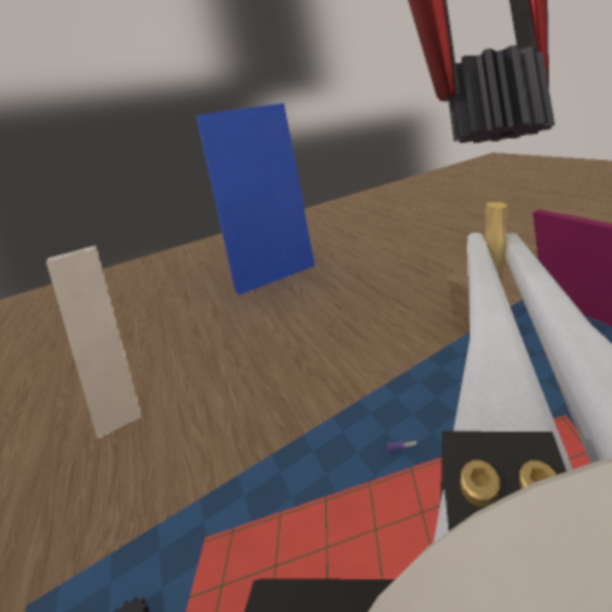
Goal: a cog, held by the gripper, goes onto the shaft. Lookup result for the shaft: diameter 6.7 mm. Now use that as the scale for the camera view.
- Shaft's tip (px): (496, 204)
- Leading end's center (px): (503, 134)
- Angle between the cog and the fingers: 0°
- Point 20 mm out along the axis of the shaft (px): (498, 145)
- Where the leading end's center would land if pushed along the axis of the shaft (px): (500, 204)
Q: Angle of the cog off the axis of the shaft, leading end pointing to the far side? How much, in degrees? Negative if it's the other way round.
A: -16
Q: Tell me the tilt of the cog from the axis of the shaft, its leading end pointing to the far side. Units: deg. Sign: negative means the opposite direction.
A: -16
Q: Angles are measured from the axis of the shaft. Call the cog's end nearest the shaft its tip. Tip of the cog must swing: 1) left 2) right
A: 1
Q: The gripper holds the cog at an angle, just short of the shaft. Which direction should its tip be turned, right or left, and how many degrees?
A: Left, 11 degrees
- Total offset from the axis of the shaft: 1 mm
